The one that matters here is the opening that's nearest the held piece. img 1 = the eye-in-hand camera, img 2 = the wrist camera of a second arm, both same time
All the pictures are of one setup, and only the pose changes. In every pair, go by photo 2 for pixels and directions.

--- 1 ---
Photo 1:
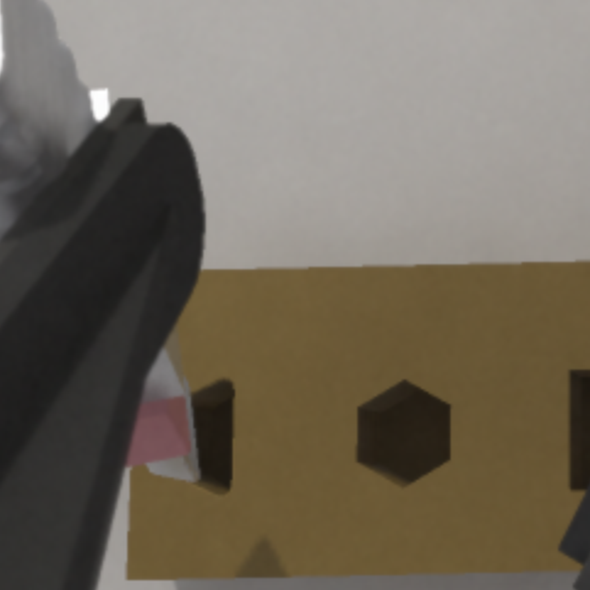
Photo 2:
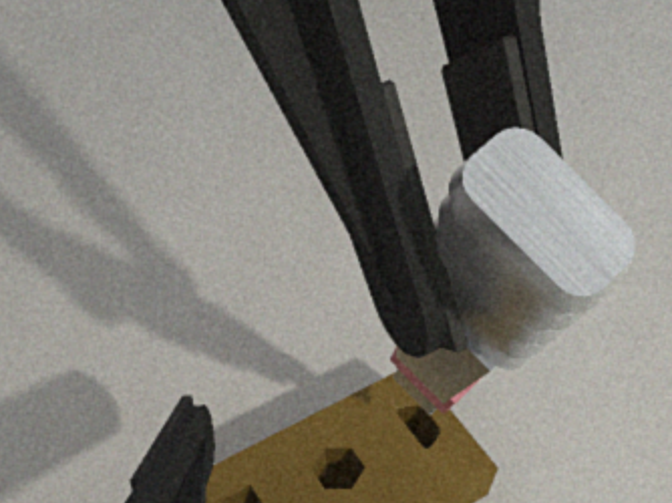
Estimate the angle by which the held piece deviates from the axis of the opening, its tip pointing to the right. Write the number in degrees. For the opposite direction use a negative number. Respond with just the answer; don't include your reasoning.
-9
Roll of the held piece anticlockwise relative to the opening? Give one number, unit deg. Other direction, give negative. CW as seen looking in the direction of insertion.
13
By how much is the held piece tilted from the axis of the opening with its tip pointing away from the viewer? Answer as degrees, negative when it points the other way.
19
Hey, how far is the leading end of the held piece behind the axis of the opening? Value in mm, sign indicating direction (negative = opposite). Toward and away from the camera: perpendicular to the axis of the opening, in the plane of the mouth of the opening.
-1
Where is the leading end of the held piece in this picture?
[418, 389]

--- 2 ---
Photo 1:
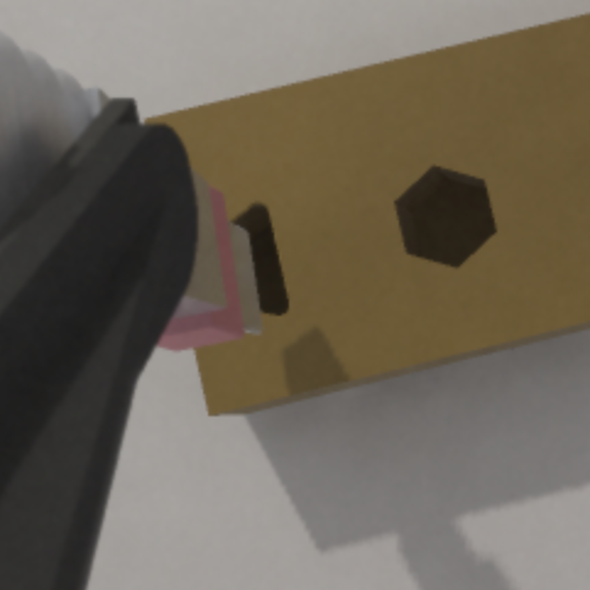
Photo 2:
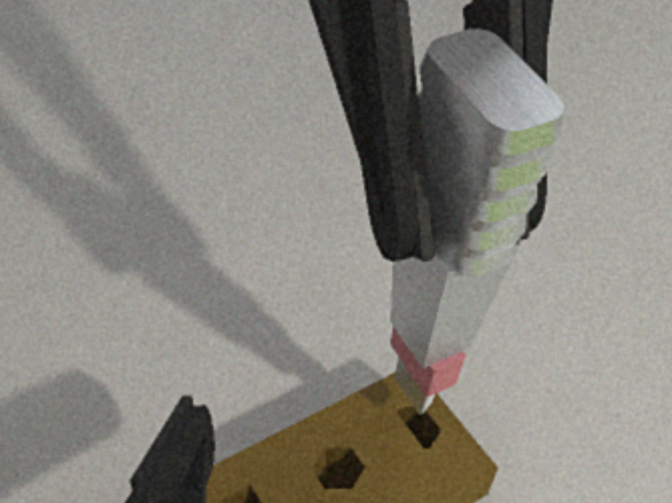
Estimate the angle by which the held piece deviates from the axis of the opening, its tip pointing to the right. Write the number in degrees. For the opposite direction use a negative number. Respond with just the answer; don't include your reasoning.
-4
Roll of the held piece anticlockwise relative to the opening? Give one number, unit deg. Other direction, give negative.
-3
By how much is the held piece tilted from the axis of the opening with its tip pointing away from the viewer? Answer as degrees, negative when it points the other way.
2
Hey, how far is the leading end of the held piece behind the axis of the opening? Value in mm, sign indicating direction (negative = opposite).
3
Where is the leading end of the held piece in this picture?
[415, 392]

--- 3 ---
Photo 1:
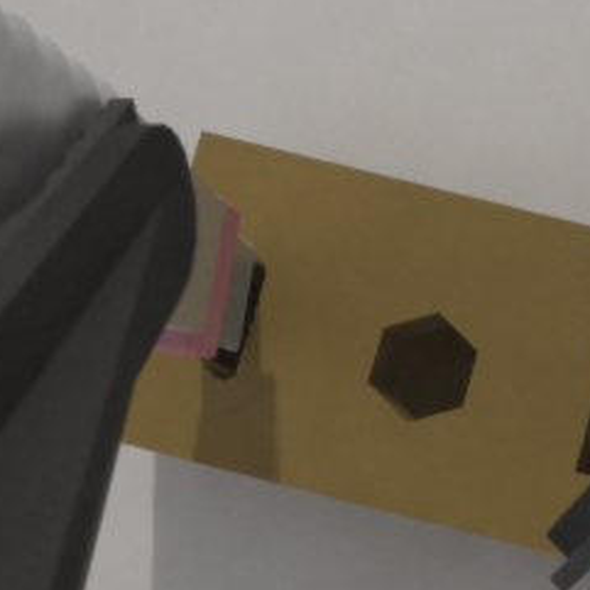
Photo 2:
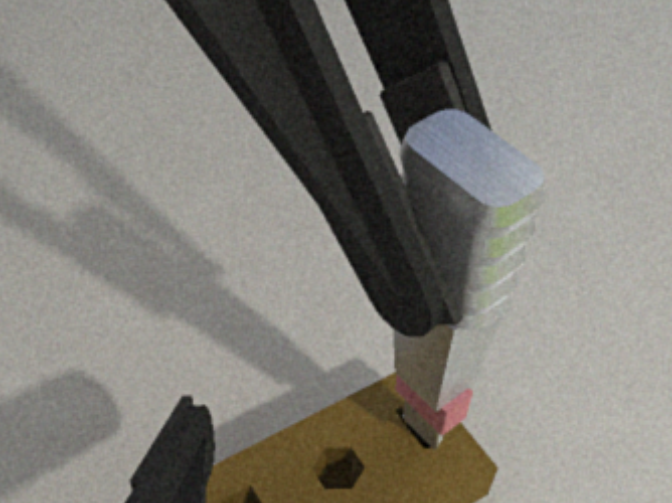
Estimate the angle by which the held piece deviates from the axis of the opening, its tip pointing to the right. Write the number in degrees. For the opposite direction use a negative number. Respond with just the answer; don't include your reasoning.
0
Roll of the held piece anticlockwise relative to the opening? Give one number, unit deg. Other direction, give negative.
8
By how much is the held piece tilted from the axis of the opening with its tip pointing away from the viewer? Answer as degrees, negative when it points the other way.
2
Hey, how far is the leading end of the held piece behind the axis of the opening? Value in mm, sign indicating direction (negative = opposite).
-2
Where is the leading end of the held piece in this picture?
[425, 428]
